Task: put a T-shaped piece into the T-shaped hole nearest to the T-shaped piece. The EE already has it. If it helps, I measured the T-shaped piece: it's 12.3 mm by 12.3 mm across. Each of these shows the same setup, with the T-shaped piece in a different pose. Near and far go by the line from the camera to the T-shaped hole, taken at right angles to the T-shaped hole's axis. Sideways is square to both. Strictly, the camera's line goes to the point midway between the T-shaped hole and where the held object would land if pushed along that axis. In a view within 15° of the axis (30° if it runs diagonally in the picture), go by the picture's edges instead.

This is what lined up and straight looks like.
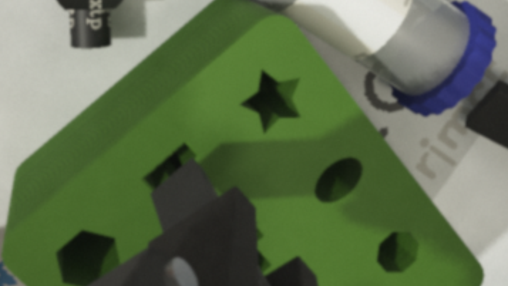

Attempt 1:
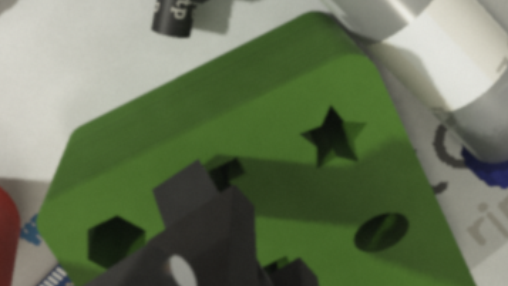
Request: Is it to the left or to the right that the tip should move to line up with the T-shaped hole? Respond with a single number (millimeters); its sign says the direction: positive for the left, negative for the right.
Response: -8
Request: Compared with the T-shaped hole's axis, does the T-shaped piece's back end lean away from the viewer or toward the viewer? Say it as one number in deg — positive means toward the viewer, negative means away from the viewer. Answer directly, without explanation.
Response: +4
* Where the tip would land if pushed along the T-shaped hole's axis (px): (188, 183)

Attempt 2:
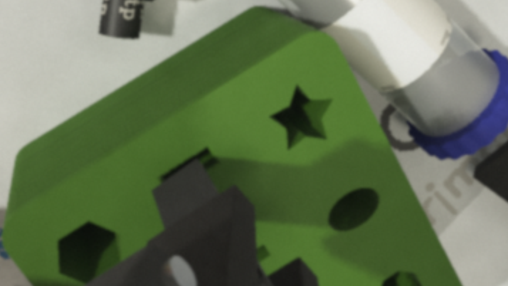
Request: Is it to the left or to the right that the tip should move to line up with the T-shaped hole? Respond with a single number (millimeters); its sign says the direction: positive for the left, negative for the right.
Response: -3
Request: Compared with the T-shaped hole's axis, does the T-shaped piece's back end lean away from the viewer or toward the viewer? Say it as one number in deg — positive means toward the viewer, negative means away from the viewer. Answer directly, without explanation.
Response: 0
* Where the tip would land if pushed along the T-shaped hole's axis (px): (187, 190)
